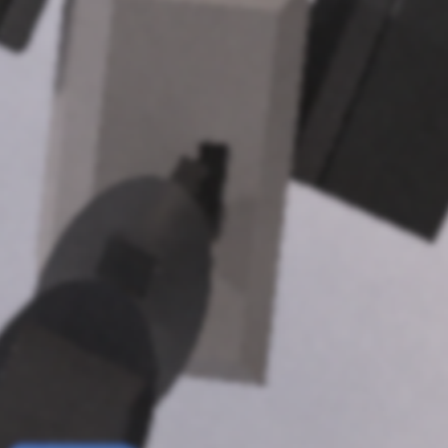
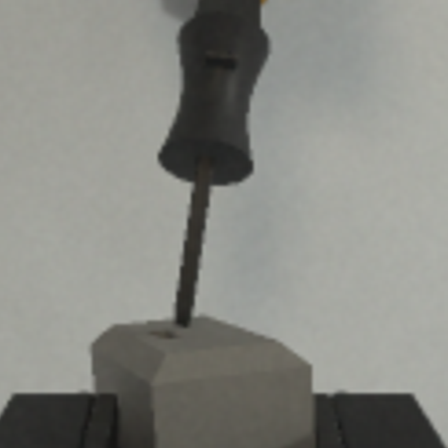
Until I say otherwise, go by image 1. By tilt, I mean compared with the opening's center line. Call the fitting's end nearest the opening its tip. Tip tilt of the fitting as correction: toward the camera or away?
As correction, the tip should be tilted 4.5° away from the camera.

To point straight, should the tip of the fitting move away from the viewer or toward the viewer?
away

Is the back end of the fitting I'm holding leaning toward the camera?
No.

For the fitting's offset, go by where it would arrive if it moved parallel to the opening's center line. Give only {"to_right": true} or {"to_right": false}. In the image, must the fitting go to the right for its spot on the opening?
{"to_right": true}

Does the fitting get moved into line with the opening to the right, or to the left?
right

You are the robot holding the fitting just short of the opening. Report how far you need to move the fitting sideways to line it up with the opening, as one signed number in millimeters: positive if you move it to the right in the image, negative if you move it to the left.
+2 mm

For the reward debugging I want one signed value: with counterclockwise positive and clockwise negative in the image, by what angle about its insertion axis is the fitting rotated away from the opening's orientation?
-15.6°

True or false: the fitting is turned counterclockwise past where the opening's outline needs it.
False

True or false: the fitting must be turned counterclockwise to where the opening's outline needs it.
True

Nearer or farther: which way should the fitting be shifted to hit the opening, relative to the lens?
Farther

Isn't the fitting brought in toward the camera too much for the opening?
Yes

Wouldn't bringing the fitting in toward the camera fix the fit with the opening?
No

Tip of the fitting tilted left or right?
Right
